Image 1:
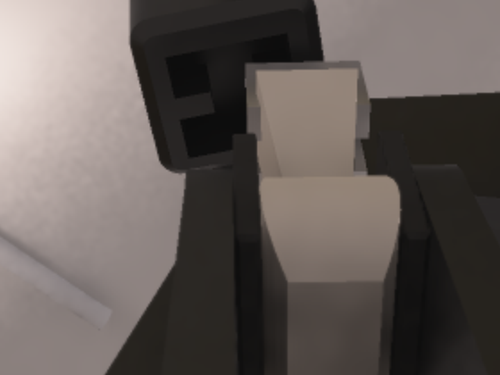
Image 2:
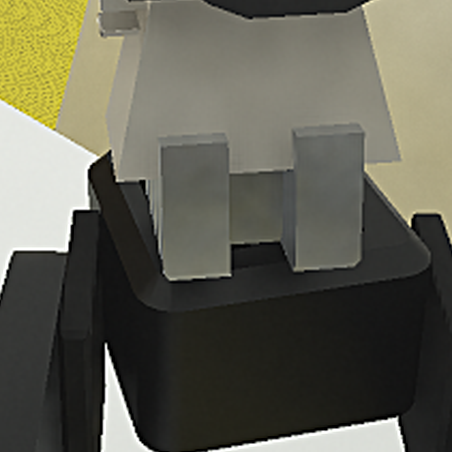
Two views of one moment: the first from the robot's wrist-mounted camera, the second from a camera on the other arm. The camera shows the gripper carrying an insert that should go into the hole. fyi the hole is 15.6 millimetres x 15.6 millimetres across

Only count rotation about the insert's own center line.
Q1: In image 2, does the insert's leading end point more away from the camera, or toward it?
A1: Away
